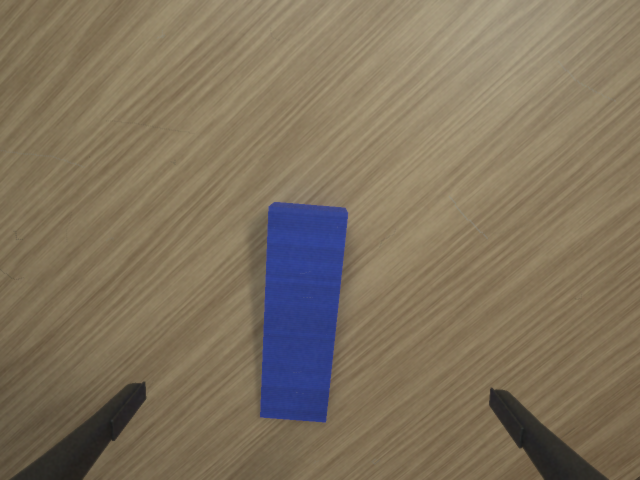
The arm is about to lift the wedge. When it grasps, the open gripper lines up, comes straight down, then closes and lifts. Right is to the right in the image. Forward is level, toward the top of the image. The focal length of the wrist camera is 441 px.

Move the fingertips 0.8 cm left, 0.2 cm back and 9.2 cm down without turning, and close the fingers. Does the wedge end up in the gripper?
Yes.

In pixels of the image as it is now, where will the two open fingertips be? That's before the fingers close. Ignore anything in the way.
(201, 302) and (403, 305)

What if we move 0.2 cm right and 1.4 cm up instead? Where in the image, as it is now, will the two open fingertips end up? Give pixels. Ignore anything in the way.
(133, 416) and (517, 423)

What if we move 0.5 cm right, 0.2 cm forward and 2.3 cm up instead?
(127, 432) and (547, 439)

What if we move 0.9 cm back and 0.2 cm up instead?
(145, 421) and (490, 427)
